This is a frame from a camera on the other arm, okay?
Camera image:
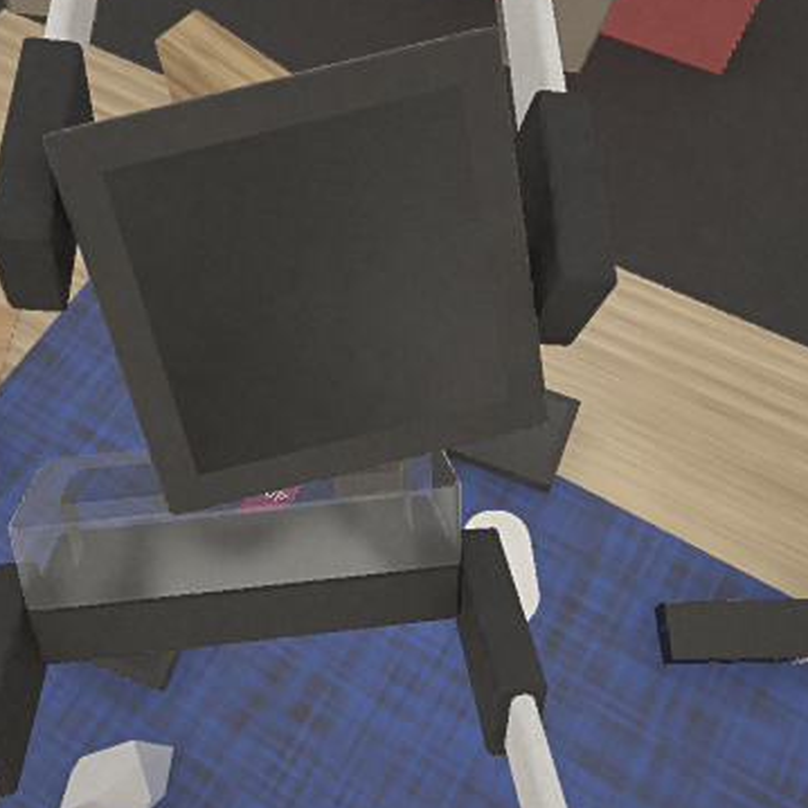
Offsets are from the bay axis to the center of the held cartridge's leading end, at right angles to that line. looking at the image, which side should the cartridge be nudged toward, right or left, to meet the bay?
left

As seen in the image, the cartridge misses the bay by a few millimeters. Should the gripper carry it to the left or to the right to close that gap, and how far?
To the left, 17.3 mm

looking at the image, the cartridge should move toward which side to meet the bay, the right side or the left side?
the left side

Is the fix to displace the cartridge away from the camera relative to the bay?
Yes

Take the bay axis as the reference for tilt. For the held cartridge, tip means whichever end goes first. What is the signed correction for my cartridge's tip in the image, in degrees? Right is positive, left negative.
-9°

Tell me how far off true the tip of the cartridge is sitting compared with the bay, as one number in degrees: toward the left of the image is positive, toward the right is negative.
-9°

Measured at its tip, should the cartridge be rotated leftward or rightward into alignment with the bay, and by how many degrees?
Leftward, 9°
